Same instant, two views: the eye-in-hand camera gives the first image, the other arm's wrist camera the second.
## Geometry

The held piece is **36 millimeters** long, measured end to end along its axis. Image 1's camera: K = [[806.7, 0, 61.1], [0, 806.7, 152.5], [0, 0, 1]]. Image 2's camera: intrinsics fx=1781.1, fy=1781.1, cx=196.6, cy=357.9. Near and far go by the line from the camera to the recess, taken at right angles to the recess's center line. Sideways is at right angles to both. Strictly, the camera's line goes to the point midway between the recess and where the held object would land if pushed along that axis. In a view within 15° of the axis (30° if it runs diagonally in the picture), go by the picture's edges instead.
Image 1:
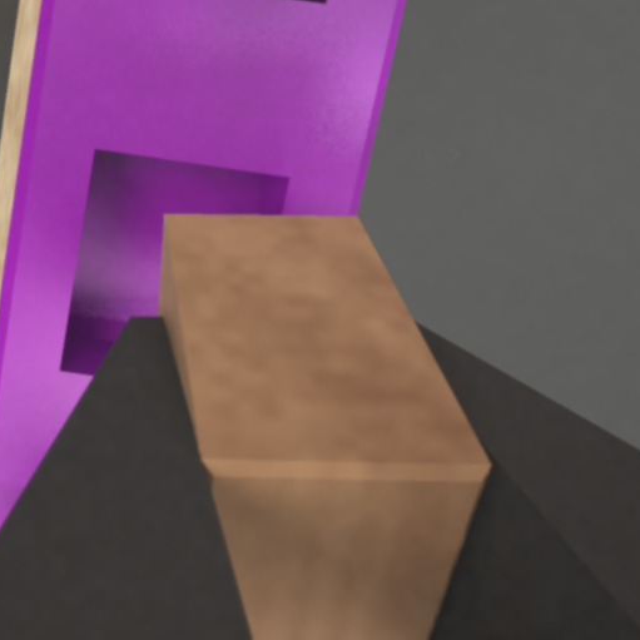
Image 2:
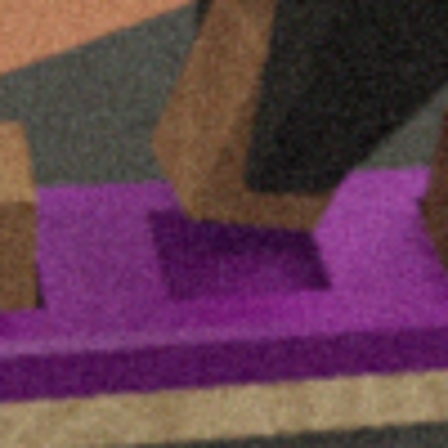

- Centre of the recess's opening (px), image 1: (171, 276)
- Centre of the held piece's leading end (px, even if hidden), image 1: (246, 305)
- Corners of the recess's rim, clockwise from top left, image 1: (94, 148), (289, 177), (244, 397), (59, 371)
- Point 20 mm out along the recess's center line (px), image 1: (195, 342)
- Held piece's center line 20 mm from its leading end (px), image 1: (281, 435)
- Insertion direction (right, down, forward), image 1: [0.01, -0.19, 0.98]
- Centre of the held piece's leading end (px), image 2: (231, 190)
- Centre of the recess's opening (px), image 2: (238, 249)
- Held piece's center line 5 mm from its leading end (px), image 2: (242, 168)
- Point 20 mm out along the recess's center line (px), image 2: (250, 162)
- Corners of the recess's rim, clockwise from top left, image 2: (144, 210), (302, 202), (334, 289), (168, 300)
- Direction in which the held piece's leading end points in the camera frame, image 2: [-0.37, 0.72, 0.58]
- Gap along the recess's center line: 7.3 mm
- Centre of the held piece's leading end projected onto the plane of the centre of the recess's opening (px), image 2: (227, 221)
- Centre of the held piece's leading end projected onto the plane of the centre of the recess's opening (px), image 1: (234, 284)
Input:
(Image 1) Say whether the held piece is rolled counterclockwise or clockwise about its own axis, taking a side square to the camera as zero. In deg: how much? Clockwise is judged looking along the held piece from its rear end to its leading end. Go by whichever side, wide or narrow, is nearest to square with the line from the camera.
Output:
17° clockwise
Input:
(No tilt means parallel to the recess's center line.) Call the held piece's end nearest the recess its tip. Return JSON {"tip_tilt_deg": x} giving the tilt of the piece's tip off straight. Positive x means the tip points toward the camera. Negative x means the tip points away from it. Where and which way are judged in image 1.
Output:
{"tip_tilt_deg": 15}
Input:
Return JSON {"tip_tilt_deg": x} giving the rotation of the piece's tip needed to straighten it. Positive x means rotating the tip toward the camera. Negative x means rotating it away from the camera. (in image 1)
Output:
{"tip_tilt_deg": -15}
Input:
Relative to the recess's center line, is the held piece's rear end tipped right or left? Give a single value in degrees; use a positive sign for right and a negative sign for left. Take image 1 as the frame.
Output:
-8
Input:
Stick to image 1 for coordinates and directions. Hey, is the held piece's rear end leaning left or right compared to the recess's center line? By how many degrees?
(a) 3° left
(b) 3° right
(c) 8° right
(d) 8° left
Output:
d
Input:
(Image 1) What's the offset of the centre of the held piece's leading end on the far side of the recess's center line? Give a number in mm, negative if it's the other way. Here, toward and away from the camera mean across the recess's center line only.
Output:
4.4
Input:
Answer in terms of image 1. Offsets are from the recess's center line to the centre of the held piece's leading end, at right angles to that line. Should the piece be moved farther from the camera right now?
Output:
No
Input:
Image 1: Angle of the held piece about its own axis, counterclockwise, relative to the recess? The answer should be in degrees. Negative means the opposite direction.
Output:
8
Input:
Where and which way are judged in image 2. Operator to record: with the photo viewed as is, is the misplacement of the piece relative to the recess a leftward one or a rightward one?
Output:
Leftward
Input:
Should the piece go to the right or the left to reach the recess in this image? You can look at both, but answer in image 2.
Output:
The right
